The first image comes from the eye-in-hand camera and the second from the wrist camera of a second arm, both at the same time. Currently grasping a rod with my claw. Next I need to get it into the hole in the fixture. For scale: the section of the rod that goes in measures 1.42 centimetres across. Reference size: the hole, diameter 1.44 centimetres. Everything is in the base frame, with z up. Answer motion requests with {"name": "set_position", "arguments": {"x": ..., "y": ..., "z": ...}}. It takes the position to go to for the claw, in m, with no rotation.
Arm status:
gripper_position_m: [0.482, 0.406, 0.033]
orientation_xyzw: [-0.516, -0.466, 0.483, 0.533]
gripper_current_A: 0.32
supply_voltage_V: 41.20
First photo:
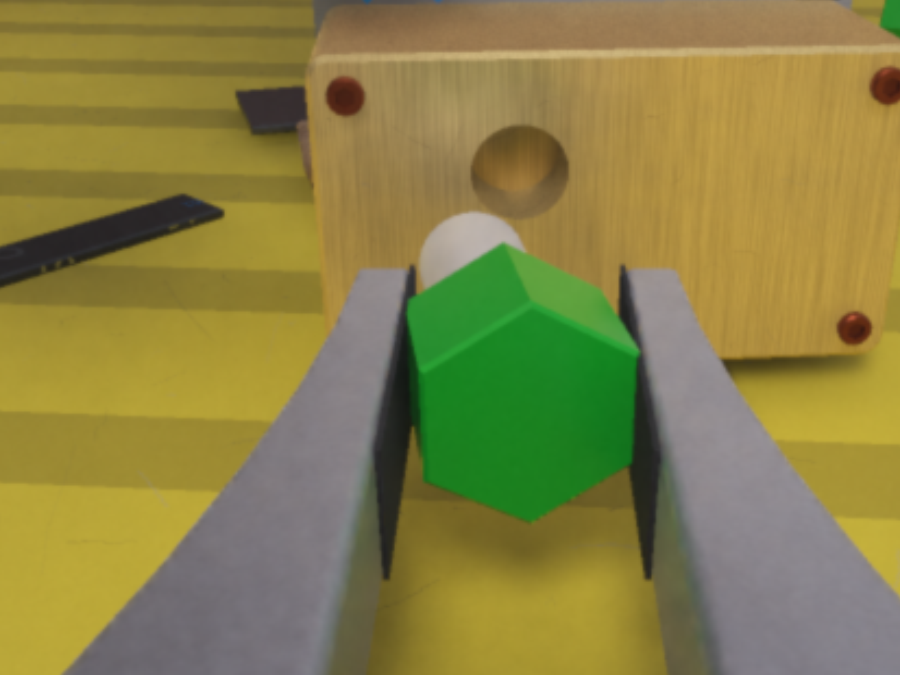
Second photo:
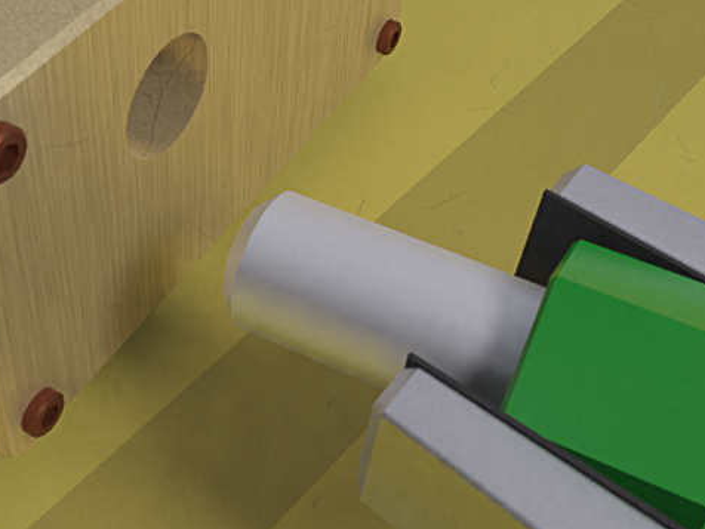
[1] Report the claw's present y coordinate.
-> 0.406 m

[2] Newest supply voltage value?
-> 41.20 V

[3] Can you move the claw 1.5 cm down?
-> {"name": "set_position", "arguments": {"x": 0.482, "y": 0.406, "z": 0.018}}
